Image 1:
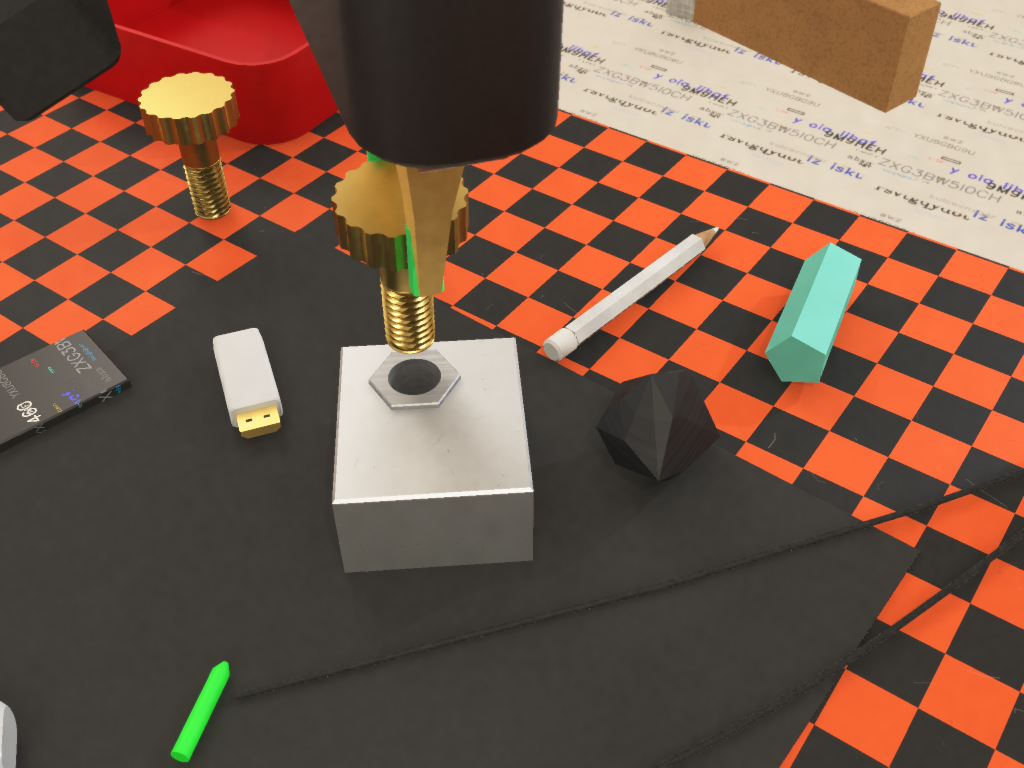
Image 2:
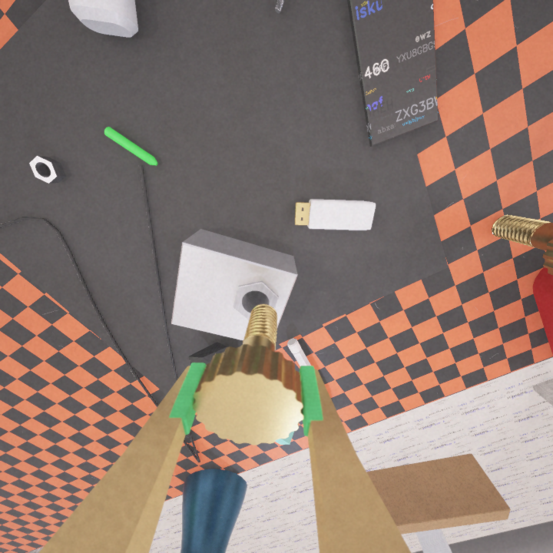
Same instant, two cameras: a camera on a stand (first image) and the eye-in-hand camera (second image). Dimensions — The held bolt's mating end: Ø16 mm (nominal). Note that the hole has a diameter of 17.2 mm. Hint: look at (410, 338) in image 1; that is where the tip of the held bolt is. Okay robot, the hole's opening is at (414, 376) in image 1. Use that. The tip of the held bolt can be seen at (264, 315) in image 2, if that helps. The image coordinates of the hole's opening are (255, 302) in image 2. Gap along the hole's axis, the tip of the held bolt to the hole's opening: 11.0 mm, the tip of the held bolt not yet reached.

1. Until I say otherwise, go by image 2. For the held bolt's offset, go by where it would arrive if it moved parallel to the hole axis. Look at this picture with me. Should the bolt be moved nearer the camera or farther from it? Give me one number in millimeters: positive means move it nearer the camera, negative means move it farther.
+0.6 mm
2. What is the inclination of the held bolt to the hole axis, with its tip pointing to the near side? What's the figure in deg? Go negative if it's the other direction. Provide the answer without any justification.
1
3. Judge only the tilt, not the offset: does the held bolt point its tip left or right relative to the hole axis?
Right
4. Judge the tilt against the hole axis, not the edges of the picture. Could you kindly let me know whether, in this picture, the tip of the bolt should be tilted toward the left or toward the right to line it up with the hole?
The tip should be tilted toward the left.
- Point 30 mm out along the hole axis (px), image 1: (407, 304)
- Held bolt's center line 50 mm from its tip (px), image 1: (401, 212)
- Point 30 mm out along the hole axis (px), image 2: (250, 335)
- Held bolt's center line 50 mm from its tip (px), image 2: (250, 395)
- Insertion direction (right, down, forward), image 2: [-0.01, -0.41, 0.91]
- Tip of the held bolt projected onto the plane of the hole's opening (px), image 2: (265, 304)
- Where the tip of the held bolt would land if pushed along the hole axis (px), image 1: (413, 363)
